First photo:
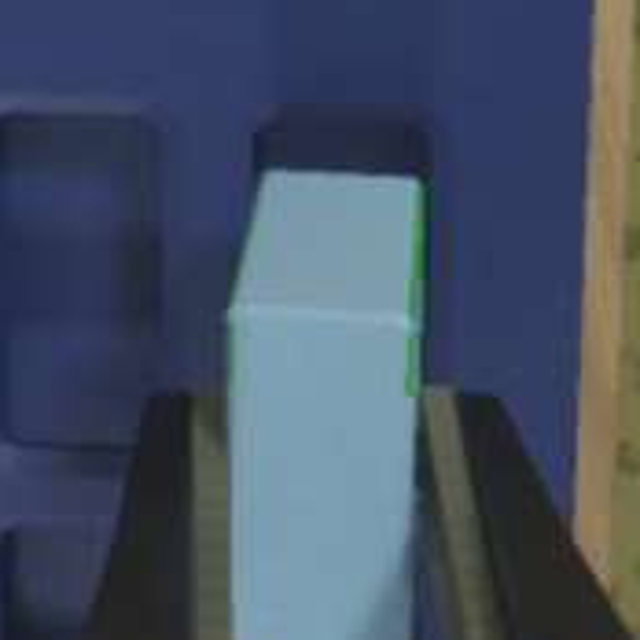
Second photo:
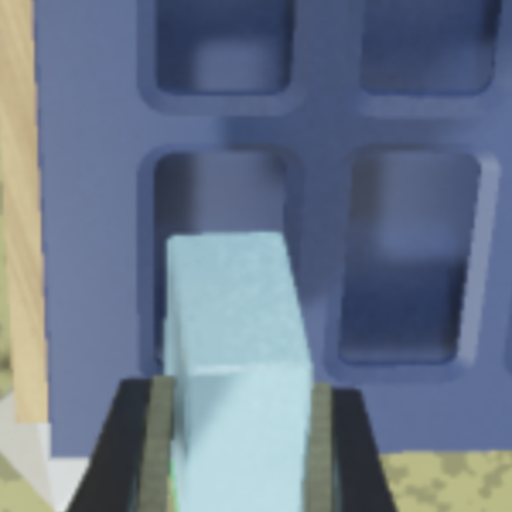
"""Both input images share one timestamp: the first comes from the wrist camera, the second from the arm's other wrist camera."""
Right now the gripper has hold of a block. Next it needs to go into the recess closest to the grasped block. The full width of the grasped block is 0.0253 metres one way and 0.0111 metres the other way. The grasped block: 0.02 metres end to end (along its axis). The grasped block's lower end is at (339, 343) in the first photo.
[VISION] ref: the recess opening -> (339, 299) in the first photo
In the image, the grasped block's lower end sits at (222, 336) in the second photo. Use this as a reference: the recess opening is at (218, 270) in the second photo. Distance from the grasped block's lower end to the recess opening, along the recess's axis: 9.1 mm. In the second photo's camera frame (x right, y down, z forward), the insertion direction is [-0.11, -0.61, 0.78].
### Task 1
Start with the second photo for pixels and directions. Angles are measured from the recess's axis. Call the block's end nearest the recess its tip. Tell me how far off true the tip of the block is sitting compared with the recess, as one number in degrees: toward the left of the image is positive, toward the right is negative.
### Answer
3°
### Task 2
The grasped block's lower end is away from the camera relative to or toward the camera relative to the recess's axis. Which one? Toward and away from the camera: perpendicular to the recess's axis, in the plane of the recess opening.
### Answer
away
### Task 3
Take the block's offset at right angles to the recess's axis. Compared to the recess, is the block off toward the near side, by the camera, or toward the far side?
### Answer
Toward the far side, 1.3 mm.
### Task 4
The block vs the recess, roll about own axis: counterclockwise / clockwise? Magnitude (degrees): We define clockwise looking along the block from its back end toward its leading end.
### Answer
0°
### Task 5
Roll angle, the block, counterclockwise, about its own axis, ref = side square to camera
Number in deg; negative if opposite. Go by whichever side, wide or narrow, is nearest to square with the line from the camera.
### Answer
-9
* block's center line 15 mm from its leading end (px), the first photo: (323, 458)
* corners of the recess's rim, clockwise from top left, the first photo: (250, 122), (432, 127), (425, 471), (250, 464)
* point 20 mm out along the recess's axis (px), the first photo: (336, 443)
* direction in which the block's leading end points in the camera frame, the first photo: [0.14, -0.22, 0.96]
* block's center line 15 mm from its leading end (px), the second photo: (239, 436)
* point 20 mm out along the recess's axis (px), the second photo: (228, 398)
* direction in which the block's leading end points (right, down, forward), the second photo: [-0.17, -0.61, 0.77]
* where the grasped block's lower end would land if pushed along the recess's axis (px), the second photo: (218, 281)
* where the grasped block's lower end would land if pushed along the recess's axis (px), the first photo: (340, 283)
